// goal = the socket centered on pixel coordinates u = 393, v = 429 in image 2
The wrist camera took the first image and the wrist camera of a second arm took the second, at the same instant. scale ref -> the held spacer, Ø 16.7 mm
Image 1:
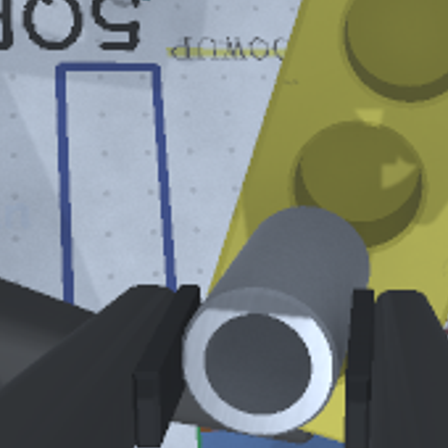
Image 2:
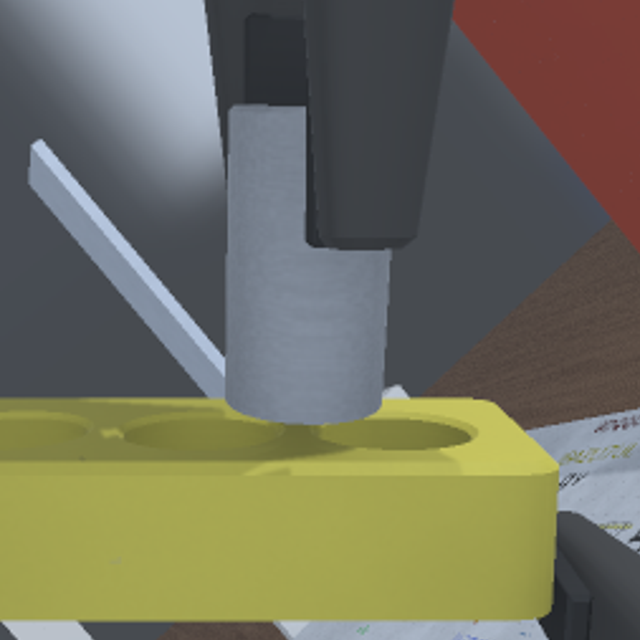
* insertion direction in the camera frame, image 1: [-0.01, -0.24, 0.97]
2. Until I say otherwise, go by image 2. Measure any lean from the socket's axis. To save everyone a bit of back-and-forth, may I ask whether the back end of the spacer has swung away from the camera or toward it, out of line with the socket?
Toward
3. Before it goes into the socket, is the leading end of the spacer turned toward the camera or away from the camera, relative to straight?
away
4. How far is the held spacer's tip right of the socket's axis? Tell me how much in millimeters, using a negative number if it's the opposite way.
-10
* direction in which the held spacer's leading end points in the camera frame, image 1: [0.09, -0.23, 0.97]
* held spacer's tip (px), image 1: (307, 267)
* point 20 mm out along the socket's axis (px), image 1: (296, 397)
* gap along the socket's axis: 4 mm
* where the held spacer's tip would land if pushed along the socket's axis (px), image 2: (303, 436)
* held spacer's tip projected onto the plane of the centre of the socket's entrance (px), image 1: (309, 257)
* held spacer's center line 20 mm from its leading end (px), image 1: (277, 326)
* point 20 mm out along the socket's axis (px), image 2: (397, 247)
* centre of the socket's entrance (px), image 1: (308, 329)
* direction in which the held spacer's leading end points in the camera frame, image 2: [-0.02, 0.96, 0.27]
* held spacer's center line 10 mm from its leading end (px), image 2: (306, 308)
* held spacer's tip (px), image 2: (303, 399)
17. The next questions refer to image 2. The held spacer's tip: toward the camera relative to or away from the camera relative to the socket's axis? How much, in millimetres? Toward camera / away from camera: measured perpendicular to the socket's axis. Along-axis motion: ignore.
toward, 4 mm
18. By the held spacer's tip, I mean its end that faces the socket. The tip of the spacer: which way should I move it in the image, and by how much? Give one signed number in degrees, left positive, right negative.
-1.8°
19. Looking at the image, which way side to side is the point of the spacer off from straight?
Left
